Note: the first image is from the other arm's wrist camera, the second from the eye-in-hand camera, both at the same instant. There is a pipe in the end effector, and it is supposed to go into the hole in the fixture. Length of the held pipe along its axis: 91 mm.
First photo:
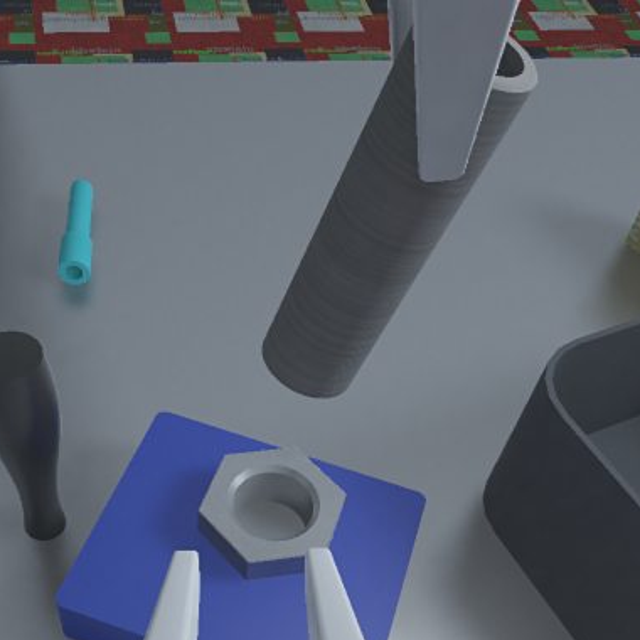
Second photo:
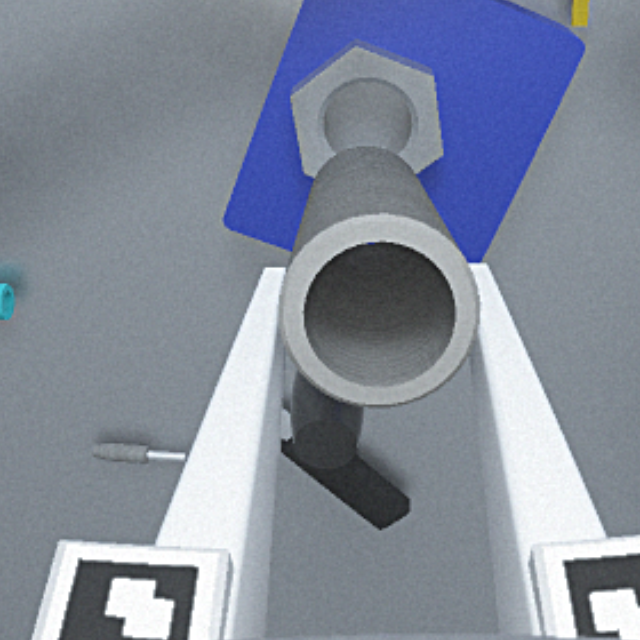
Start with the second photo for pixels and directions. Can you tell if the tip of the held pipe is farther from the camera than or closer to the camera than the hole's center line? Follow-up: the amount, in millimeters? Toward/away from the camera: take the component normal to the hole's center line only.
2.9 mm closer
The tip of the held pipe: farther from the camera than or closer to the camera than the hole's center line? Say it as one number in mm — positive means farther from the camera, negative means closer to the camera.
-2.9
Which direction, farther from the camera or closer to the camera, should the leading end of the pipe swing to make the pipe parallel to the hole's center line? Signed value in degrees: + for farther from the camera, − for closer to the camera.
-14
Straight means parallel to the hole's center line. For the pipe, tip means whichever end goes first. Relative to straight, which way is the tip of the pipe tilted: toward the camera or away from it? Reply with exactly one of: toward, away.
away
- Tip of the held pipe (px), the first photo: (307, 360)
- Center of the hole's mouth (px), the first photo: (273, 501)
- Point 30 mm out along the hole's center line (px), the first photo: (283, 446)
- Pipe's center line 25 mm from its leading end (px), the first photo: (343, 295)
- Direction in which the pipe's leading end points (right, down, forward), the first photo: [-0.32, 0.54, 0.78]
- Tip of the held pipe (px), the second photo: (366, 202)
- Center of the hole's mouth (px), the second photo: (367, 126)
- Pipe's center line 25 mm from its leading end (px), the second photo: (368, 222)
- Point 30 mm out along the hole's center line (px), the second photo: (368, 159)
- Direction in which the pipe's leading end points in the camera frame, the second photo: [-0.03, -0.19, 0.98]
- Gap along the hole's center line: 67.0 mm
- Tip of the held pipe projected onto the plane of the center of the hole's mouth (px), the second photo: (364, 118)
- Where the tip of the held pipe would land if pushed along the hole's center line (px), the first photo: (281, 499)
